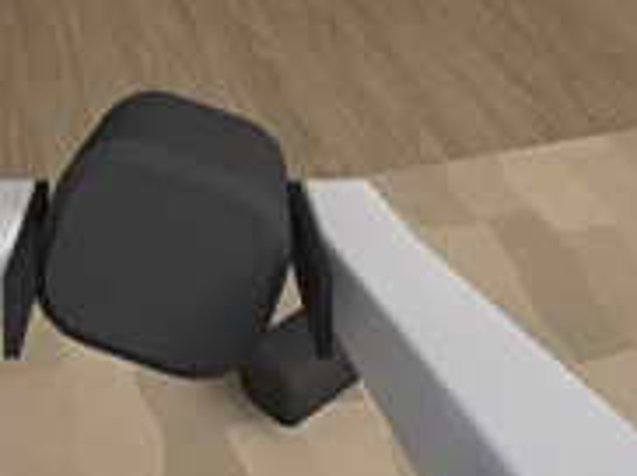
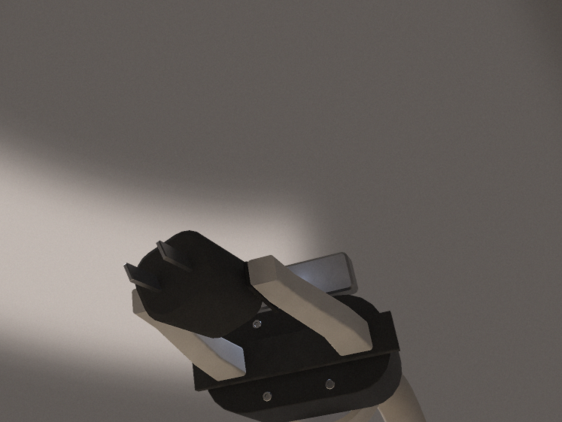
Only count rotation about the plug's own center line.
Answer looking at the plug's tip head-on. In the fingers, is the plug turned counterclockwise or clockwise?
counterclockwise
